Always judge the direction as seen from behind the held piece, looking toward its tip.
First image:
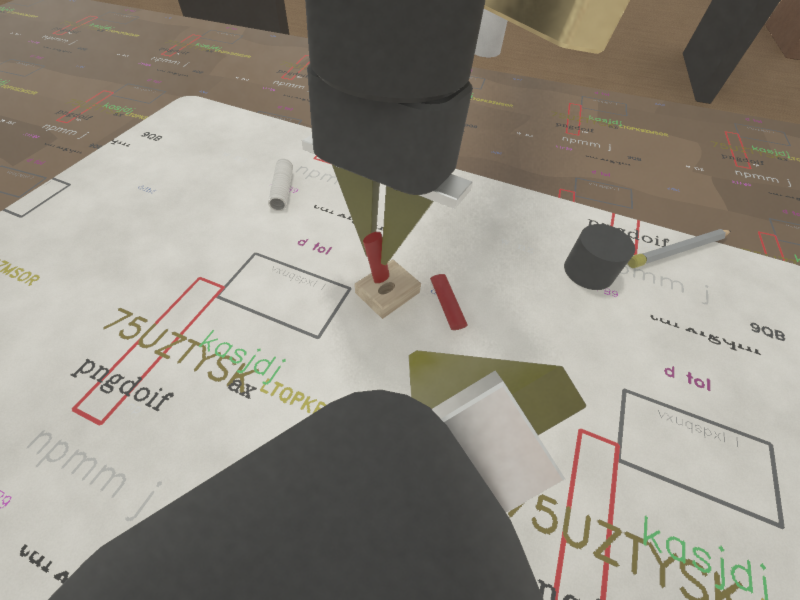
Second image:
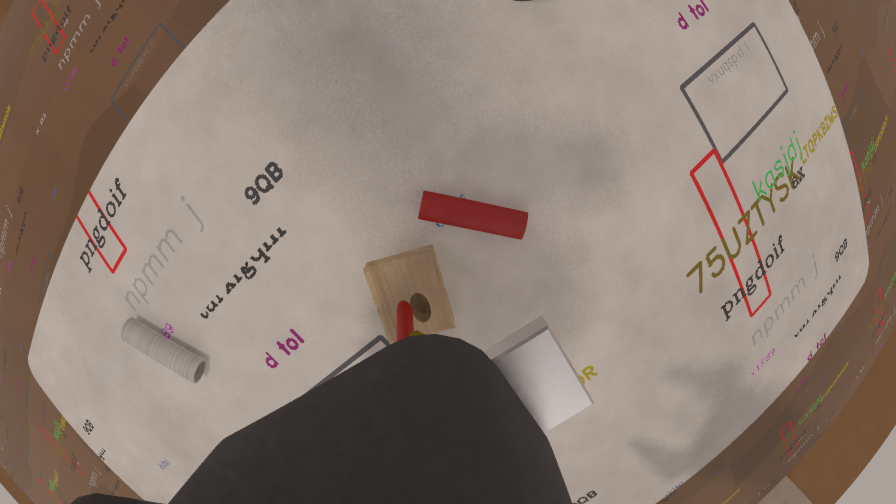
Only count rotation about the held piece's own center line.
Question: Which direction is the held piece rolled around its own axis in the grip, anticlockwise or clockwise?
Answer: Clockwise
